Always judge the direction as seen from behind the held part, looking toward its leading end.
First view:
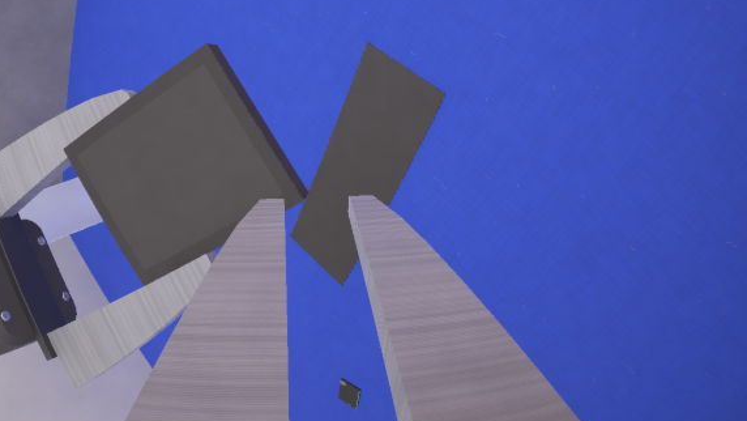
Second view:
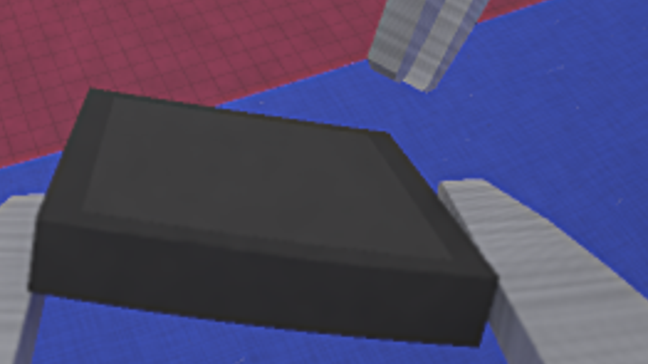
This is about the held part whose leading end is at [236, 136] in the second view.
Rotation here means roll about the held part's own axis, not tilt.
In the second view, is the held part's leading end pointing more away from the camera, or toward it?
Away
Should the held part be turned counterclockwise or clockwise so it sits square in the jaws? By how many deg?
11 degrees counterclockwise
